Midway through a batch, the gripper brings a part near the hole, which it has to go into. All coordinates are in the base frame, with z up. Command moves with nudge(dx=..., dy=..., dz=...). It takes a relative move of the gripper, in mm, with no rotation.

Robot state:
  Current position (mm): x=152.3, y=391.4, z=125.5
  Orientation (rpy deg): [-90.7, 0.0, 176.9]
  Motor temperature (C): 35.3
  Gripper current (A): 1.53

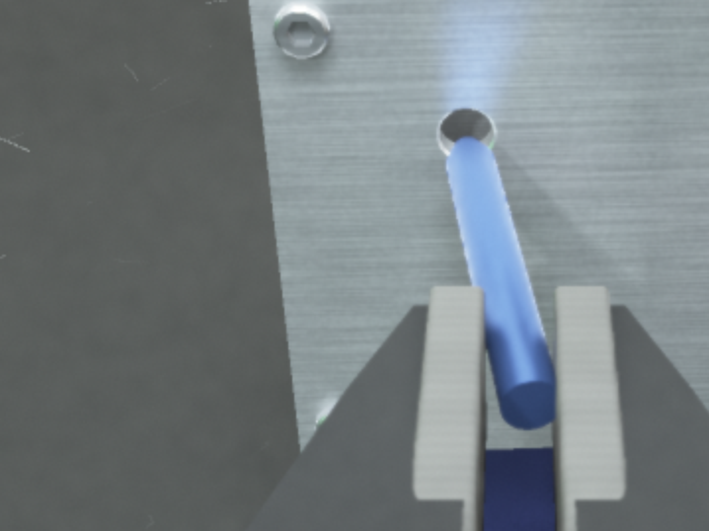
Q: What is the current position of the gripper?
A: x=152.3, y=391.4, z=125.5

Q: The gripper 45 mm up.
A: nudge(dx=0.0, dy=0.0, dz=45.0)
